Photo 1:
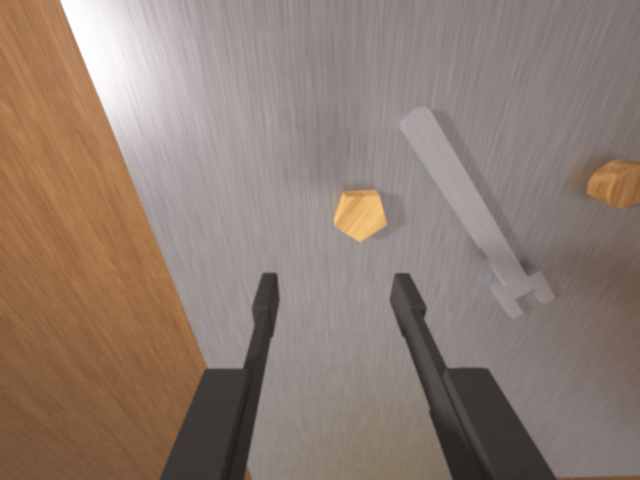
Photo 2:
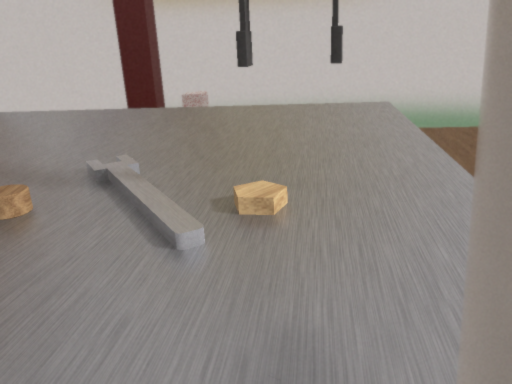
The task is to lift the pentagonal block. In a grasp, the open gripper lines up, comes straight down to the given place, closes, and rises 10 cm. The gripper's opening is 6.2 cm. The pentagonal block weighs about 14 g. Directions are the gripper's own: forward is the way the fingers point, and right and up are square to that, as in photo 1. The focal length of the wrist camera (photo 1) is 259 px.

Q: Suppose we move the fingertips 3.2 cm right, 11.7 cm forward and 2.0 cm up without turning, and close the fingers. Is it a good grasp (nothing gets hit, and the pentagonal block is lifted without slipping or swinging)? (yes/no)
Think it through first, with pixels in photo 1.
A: Open fingertips: (329, 186) and (397, 186)
Their height above the table: 0.3 cm
Way in: clear.
The fingers overlap it by 1.3 cm from their tips.
Width at the pads: 3.2 cm
Once gripped, the pads press on it about 20° from head-on.
Weight: about 14 g
Center of mass: (360, 214), 2.0 cm horizontally from the middle of where it's gripped
The pads can hold that.
Answer: yes

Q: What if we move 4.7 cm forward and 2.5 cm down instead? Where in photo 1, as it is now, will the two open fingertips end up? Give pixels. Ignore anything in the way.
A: (289, 272) and (371, 272)

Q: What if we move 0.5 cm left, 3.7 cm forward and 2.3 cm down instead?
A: (281, 278) and (367, 278)

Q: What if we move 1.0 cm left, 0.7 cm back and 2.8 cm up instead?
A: (250, 250) and (382, 251)

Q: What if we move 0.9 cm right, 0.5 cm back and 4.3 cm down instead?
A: (297, 347) and (397, 347)

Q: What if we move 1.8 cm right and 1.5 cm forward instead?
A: (311, 270) and (414, 270)

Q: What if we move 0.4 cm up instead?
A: (278, 281) and (392, 281)

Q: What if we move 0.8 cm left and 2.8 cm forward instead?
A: (271, 258) and (367, 258)

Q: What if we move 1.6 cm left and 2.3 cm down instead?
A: (253, 317) and (358, 317)
